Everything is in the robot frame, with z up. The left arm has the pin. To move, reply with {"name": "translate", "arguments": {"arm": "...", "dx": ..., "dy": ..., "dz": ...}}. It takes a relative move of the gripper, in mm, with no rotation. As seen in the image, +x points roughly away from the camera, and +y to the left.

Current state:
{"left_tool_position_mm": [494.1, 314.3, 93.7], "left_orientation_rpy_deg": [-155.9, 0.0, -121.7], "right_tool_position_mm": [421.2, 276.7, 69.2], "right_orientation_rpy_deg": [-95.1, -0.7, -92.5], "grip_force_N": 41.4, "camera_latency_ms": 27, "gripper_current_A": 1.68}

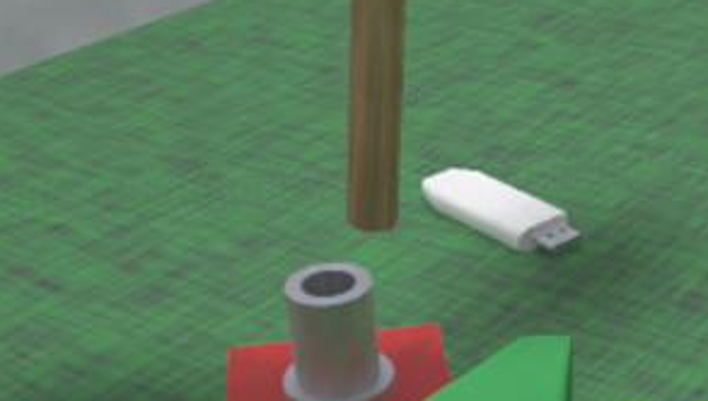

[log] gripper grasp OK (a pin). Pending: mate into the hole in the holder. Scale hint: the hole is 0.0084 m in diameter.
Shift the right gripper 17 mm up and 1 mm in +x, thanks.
{"name": "translate", "arguments": {"arm": "right", "dx": 1.0, "dy": 0.0, "dz": 17.0}}
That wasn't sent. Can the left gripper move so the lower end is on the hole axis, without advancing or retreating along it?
{"name": "translate", "arguments": {"arm": "left", "dx": 7.9, "dy": 8.7, "dz": 0.0}}
